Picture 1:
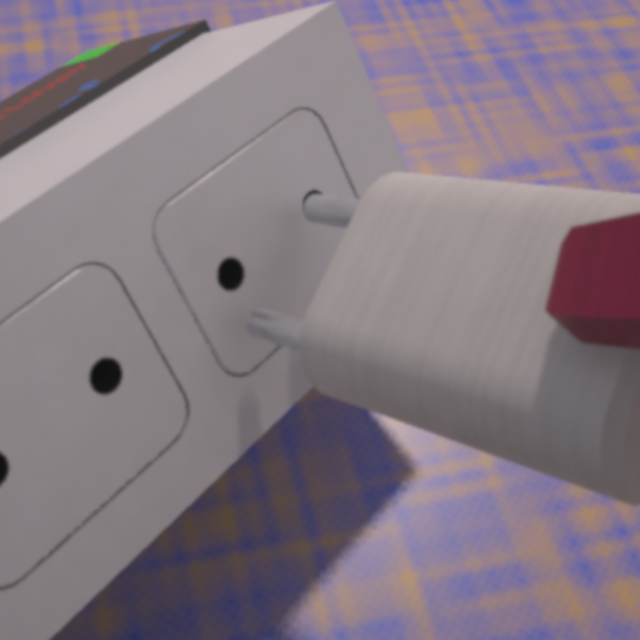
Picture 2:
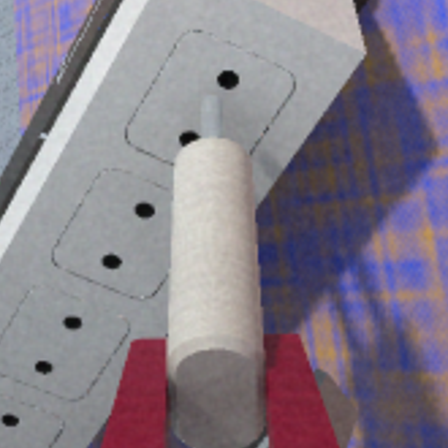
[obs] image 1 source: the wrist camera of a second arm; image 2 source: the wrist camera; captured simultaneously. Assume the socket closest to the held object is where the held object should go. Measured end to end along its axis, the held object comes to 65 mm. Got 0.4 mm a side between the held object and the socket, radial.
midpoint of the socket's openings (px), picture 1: [274, 239]
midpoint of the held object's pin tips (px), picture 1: [284, 264]
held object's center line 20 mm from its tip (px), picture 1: [378, 285]
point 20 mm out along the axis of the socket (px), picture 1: [366, 240]
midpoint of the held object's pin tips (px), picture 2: [213, 132]
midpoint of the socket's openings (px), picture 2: [208, 110]
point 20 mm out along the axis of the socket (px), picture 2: [205, 166]
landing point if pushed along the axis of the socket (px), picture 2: [213, 123]
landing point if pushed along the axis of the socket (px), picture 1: [270, 264]
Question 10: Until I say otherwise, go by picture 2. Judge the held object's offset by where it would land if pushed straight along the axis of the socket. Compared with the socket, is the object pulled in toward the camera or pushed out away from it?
Pushed out
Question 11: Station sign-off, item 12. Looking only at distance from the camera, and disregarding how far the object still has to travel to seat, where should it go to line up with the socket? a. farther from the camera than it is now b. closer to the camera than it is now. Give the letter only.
b
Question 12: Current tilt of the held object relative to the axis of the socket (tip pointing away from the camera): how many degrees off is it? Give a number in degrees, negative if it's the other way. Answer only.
-6
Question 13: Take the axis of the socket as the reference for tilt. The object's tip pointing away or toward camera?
toward
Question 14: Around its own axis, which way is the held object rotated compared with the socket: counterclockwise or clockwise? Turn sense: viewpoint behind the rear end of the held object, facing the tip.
counterclockwise
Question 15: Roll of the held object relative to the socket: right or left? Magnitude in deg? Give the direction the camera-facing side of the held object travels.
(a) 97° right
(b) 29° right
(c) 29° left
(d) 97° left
c
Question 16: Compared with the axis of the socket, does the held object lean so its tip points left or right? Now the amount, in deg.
2° left
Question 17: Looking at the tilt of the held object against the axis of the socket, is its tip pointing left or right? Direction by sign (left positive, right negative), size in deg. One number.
2
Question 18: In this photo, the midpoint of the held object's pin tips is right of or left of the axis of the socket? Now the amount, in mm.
1 mm right
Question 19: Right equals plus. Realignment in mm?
-1 mm
